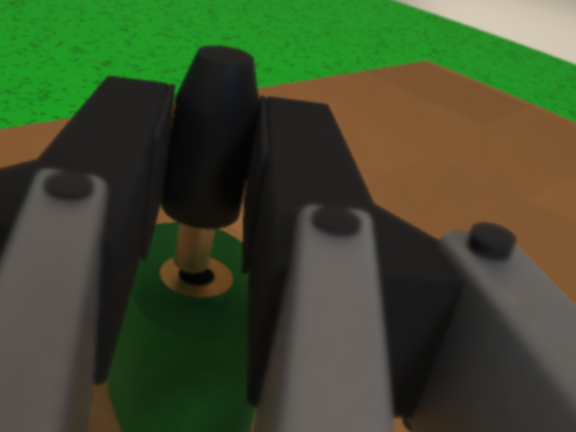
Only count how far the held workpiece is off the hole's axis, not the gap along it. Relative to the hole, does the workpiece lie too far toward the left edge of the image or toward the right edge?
It lies too far toward the left edge.
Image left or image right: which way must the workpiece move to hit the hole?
Image right
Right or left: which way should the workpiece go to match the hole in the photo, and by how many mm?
Right, 1.1 mm
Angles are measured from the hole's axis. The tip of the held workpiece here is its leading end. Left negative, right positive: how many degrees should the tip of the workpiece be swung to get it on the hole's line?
2°
